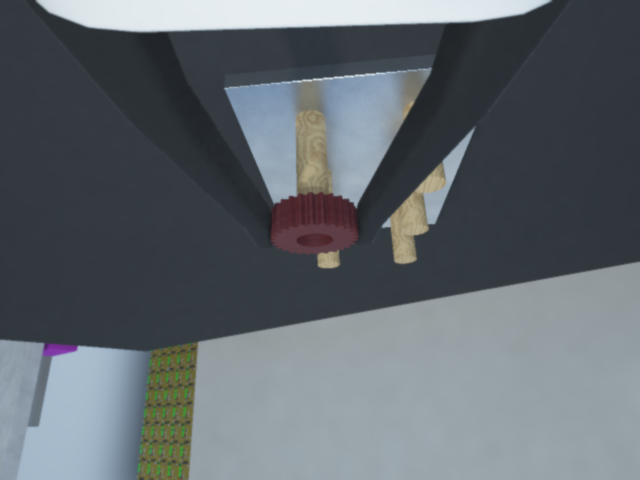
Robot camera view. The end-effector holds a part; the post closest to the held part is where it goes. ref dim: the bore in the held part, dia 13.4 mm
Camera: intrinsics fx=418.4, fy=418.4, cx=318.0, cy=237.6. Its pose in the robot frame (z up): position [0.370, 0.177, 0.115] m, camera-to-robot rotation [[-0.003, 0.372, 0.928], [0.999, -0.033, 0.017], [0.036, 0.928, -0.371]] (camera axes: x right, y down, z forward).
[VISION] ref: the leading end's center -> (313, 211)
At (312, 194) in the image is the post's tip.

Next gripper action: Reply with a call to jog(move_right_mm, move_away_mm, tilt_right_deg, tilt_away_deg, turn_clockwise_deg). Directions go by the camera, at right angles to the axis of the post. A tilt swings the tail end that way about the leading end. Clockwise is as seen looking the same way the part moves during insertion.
jog(-0.1, 0.0, 0, -1, 0)
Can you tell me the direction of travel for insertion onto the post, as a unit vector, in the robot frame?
[0.00, 0.00, -1.00]
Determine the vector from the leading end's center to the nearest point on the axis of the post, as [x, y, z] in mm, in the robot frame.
[0.0, -0.1, 0.0]
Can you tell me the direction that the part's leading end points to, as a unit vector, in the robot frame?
[-0.01, 0.00, -1.00]
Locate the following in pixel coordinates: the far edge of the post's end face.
(313, 201)
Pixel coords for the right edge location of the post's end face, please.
(329, 193)
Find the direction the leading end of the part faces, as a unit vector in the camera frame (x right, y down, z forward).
[-0.04, -0.93, 0.36]
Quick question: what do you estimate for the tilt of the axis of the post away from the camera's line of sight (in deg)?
62
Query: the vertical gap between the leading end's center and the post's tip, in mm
7.4
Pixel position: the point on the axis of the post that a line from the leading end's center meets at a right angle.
(313, 211)
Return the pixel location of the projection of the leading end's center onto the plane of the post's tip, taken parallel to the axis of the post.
(313, 194)
